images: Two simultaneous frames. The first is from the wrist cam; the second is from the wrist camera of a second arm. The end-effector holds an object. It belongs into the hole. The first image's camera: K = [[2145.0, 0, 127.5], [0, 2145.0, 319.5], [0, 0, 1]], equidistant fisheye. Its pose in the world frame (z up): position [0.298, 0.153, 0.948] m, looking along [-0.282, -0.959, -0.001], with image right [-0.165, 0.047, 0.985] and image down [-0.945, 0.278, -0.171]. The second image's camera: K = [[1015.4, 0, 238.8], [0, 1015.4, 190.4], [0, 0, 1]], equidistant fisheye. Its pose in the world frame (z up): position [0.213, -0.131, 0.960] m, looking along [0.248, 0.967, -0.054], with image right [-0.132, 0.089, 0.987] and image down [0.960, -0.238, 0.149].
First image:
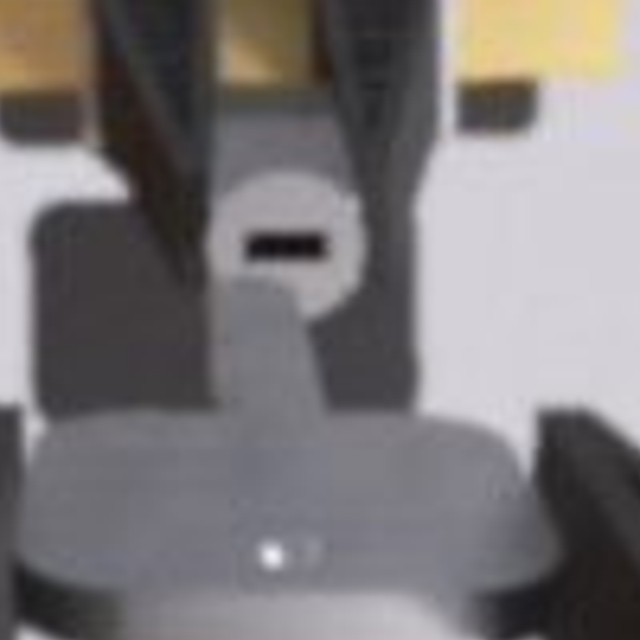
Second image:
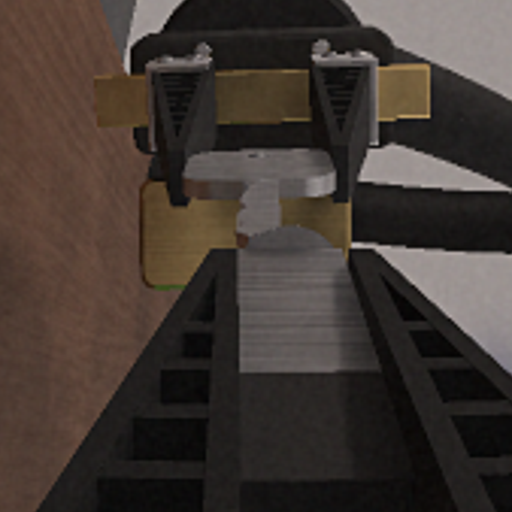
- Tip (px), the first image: [245, 291]
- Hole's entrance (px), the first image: [286, 247]
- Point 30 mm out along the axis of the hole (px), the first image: [296, 359]
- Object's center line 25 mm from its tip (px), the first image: [261, 395]
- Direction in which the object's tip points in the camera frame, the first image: [0.01, -0.27, 0.96]
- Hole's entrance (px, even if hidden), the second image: [288, 278]
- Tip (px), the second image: [256, 243]
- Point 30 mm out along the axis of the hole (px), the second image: [278, 209]
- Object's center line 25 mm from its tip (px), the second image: [257, 201]
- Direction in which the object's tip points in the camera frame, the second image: [-0.03, 0.23, -0.97]
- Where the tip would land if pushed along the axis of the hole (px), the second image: [259, 298]
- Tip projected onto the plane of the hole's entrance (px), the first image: [244, 218]

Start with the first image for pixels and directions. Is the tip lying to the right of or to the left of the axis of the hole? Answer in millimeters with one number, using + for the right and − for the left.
-4

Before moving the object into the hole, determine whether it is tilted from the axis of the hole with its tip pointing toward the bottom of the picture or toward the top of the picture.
Down

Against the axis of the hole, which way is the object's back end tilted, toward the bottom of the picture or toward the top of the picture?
Up

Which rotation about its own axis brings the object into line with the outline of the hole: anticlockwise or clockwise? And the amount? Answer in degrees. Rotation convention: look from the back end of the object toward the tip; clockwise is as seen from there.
2 degrees anticlockwise

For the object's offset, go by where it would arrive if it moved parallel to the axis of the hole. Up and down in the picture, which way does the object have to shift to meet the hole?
Down

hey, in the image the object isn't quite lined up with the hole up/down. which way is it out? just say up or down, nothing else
up

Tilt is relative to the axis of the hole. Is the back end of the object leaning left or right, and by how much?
Right, 2°
